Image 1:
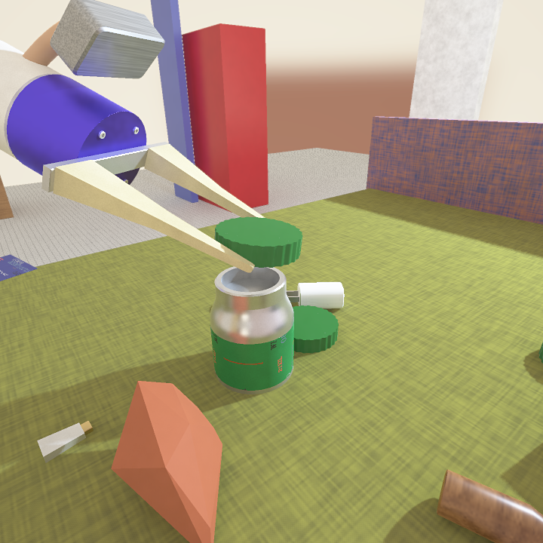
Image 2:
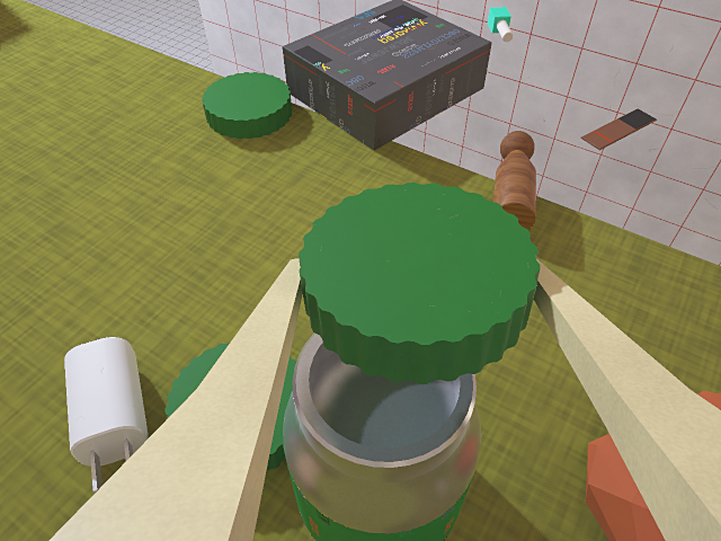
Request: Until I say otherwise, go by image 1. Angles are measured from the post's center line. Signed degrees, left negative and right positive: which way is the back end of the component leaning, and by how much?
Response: +5.7°
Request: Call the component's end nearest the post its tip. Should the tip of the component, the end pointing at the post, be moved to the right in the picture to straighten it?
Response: Yes
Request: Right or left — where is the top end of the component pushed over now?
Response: It is pushed over to the right.
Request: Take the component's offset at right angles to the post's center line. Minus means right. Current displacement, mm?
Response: -6.0 mm
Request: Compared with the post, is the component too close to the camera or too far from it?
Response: Too close
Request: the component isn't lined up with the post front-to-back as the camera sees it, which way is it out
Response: forward, toward the camera
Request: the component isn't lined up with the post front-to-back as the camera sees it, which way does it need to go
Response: back, away from the camera
